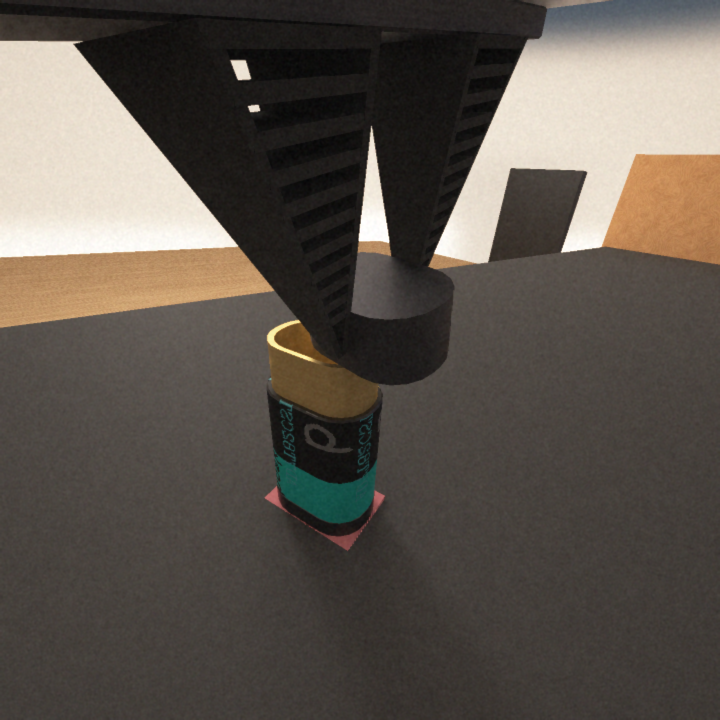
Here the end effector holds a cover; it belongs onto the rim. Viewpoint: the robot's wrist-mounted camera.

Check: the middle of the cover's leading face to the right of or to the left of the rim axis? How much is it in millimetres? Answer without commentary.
right, 16.4 mm
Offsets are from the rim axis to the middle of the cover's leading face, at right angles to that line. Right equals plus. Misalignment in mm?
16.4 mm
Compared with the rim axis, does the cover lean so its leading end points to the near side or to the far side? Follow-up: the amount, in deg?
far side, 8 degrees
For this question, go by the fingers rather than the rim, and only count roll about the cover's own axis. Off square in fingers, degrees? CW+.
+6°
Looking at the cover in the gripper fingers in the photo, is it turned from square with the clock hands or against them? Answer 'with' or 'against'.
with
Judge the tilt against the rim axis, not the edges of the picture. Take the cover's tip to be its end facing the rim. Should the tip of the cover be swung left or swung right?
It should be swung left.
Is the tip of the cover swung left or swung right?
It's swung right.
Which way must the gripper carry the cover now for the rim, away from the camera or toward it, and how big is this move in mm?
Away from the camera, 9.0 mm.
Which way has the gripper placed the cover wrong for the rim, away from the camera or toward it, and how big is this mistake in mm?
Toward the camera, 9.0 mm.
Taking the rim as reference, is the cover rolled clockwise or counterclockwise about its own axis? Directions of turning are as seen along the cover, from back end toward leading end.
clockwise
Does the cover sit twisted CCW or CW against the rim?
It sits twisted 13° CW.
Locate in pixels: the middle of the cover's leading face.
[376, 341]
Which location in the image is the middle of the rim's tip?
[323, 340]
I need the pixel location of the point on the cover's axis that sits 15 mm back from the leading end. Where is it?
[373, 296]
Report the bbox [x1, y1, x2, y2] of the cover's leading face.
[311, 308, 448, 385]
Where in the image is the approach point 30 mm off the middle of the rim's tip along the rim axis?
[322, 245]
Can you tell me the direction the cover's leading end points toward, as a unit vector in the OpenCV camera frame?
[0.08, 0.78, 0.62]
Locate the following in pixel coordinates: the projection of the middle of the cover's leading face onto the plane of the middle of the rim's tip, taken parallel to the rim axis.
[375, 356]
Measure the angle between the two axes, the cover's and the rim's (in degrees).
11 degrees
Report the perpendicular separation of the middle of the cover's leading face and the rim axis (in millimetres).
18.7 mm
